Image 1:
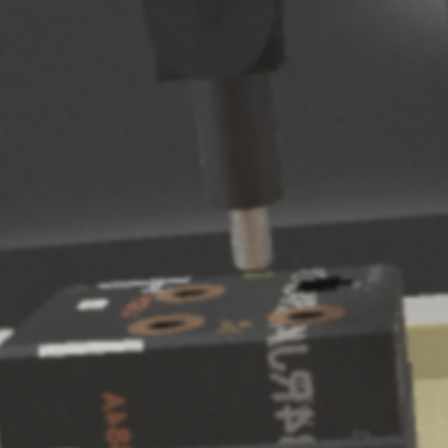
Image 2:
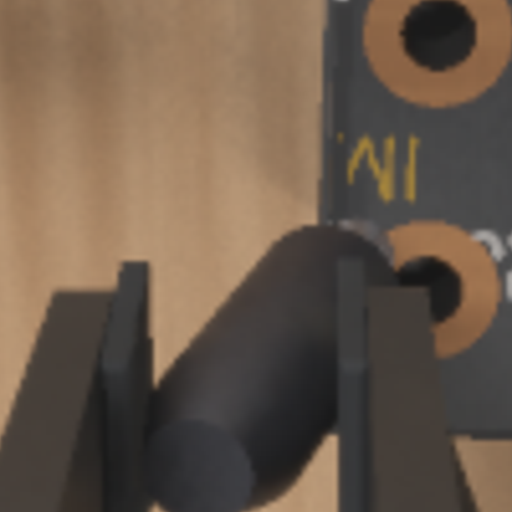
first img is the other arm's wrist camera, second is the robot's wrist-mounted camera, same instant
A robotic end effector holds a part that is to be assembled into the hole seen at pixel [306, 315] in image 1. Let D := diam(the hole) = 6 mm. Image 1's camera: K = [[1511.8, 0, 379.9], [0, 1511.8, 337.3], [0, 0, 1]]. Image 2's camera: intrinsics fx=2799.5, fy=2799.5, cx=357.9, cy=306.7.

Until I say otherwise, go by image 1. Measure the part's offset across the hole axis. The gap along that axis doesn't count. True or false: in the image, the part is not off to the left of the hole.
False

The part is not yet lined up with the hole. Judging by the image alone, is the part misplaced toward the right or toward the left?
Toward the left

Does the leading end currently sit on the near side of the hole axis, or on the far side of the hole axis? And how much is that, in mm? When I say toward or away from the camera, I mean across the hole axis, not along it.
4.7 mm to the near side

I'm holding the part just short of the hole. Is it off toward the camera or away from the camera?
It's off toward the camera.

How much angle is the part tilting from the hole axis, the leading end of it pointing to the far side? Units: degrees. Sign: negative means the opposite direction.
14

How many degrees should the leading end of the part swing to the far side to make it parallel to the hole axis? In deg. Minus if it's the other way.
-14
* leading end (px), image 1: x=254, y=265
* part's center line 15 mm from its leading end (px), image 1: x=242, y=168
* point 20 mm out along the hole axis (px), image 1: x=293, y=182
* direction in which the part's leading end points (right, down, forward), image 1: [0.07, 0.88, 0.47]
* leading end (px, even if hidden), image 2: x=361, y=249
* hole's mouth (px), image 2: x=426, y=291
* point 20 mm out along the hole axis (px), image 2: x=435, y=378
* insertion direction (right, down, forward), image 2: [-0.01, -0.32, 0.95]
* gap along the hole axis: 9.1 mm
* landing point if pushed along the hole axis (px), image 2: x=360, y=214
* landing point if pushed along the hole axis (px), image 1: x=260, y=327
